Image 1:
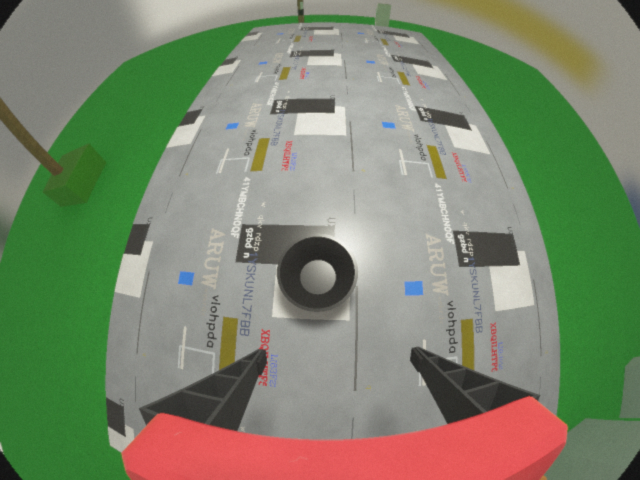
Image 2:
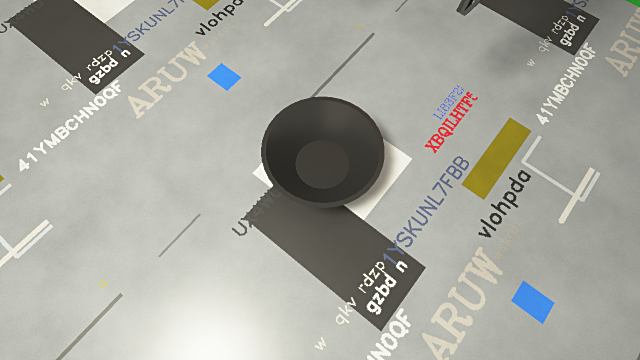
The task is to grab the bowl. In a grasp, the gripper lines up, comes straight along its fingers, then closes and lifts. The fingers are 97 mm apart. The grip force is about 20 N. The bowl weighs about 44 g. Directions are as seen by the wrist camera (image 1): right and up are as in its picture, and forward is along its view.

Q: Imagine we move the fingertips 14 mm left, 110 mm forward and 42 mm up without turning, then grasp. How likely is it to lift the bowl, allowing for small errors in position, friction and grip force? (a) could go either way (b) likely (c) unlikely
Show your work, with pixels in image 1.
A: Open fingertips: [274, 272] and [364, 273]
Their height above the table: 25 mm
Way in: clear.
The fingers overlap it by 7 mm from their tips.
Width at the pads: 86 mm
Once gripped, the pads press on it head-on.
Weight: about 44 g
Center of mass: [317, 274]
The pads can hold that.
Answer: b

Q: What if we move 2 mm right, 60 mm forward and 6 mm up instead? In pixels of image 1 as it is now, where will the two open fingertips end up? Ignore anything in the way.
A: [282, 319] and [390, 318]

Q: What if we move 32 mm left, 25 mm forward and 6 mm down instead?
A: [235, 345] and [359, 349]

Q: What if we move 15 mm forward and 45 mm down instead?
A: [275, 395] and [396, 393]

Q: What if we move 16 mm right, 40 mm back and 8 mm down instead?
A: [283, 403] and [456, 389]
